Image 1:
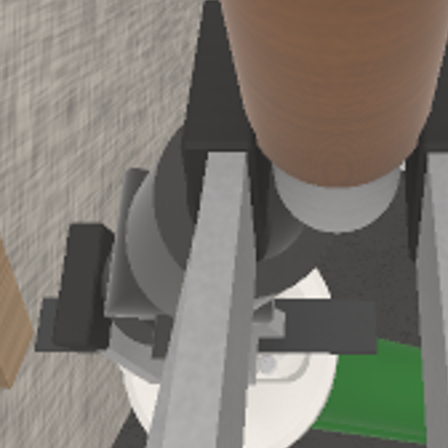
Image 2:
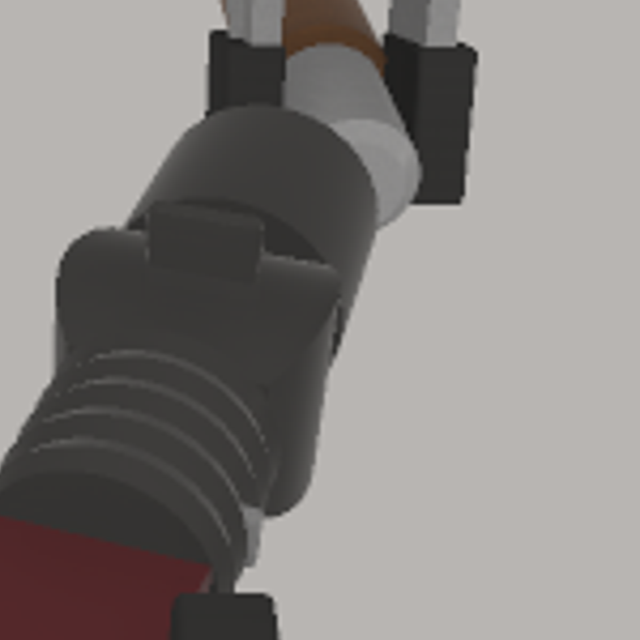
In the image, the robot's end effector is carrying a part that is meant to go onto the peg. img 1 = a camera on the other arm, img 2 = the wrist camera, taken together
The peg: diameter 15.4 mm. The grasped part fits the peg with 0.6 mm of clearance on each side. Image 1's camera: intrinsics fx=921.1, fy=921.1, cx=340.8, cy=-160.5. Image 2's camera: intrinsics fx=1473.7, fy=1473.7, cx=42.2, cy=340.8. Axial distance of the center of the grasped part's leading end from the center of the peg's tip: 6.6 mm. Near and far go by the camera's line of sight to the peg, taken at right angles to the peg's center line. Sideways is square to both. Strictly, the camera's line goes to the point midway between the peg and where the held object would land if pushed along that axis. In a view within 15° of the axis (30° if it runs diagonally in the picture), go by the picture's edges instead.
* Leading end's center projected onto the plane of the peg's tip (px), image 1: [245, 177]
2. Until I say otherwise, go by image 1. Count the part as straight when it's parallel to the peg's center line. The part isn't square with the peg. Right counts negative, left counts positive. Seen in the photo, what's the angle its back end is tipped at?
18.8°
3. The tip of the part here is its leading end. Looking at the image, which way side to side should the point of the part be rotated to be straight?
Left
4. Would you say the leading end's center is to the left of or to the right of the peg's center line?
Left
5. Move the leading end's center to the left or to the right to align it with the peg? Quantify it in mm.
Right, 11.2 mm
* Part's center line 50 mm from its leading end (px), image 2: [139, 476]
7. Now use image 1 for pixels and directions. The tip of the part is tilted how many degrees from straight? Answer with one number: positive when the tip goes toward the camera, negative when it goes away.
+3.5°
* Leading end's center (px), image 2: [266, 207]
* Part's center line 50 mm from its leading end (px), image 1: [174, 268]
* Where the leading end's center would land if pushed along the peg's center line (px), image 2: [258, 180]
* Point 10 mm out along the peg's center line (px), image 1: [336, 193]
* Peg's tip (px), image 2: [355, 188]
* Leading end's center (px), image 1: [249, 192]
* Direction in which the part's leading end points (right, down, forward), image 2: [0.33, -0.52, 0.79]
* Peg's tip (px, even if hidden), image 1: [337, 170]
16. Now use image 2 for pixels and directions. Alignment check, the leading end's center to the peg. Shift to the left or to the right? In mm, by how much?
Right, 10.1 mm
